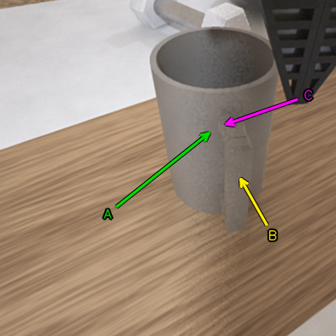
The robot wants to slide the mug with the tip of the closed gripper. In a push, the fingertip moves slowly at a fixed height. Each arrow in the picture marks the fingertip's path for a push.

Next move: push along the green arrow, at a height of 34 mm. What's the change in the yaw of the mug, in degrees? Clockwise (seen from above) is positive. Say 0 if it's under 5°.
41
